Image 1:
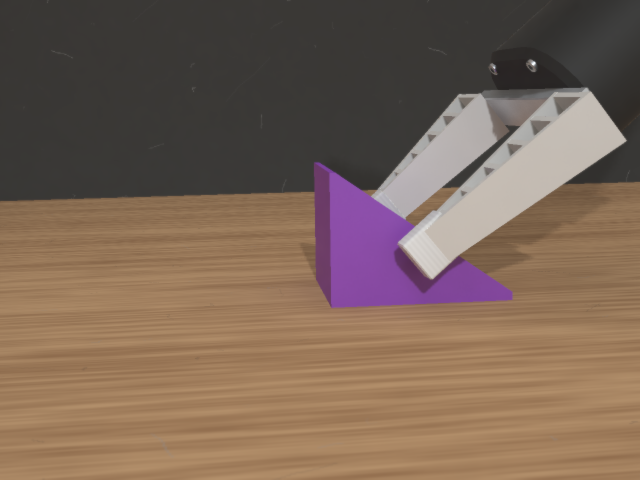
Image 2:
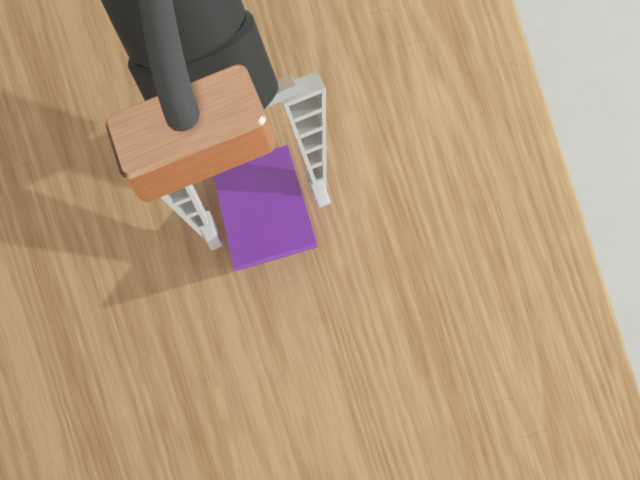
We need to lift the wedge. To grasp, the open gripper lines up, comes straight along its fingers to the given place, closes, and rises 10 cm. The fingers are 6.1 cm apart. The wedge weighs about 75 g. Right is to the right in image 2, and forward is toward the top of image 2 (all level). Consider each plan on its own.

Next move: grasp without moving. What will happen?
It's held firmly, and lifts cleanly.

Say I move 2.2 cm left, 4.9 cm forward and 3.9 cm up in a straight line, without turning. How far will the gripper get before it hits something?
All the way

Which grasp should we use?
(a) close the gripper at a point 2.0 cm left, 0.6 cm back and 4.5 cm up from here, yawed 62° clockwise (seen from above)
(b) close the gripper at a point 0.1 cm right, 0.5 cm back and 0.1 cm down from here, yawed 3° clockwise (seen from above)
(b)

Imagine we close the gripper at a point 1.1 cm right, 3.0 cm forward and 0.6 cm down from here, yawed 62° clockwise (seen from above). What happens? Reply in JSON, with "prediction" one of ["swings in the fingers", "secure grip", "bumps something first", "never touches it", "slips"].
{"prediction": "slips"}

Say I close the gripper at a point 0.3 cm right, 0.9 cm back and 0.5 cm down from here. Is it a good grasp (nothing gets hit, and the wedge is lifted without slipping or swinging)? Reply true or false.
true
